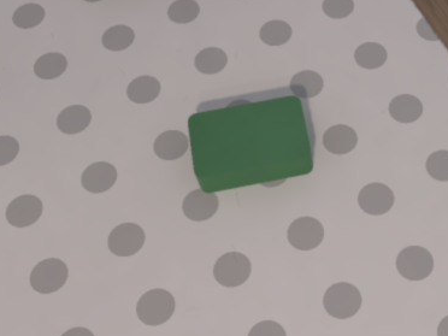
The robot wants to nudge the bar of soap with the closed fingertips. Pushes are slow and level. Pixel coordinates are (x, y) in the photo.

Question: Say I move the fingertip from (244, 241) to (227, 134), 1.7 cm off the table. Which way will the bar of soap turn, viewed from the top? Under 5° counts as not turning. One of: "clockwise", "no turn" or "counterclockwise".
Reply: clockwise
